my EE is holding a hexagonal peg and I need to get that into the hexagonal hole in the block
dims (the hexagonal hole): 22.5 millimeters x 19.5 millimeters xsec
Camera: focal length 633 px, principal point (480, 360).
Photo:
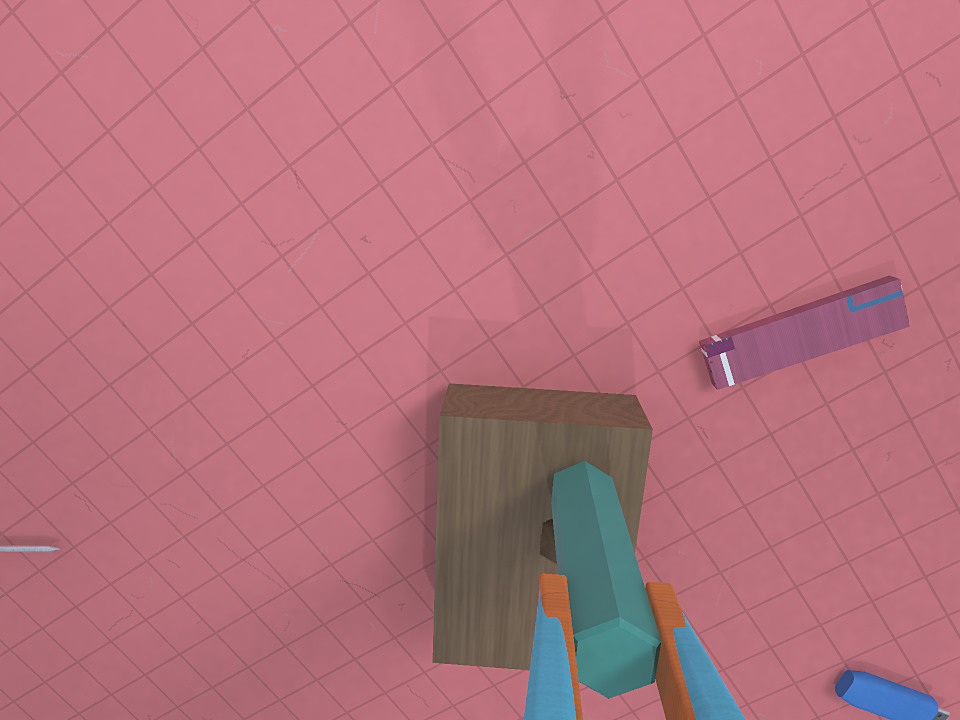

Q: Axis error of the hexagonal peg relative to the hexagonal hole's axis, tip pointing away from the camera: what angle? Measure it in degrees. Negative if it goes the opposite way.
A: +1.0

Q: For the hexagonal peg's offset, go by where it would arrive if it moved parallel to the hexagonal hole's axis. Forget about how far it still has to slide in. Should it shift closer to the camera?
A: No

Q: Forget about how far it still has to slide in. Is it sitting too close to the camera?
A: Yes

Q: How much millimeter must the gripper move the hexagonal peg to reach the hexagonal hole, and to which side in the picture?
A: 4.8 mm to the left
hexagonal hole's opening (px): (573, 541)
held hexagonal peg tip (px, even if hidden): (581, 489)
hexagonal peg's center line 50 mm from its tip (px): (602, 602)
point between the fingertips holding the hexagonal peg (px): (603, 599)
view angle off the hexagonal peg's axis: 29.1 deg
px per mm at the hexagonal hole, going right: 3.3
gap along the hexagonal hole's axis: 0.14 cm
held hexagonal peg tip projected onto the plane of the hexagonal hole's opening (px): (580, 486)
